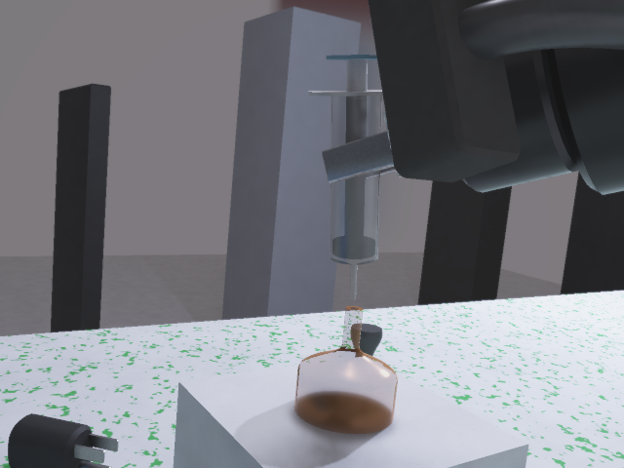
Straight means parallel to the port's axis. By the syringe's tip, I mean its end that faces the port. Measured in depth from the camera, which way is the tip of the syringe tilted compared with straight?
Away from the camera

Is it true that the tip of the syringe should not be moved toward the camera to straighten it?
No

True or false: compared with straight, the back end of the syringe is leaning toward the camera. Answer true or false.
true

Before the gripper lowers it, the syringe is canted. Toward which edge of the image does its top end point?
Left

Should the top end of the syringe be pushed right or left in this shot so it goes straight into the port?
Right.

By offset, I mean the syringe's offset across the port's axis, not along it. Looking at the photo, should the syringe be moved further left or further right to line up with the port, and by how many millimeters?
Further right, 1.2 mm

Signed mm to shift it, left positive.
-1.2 mm
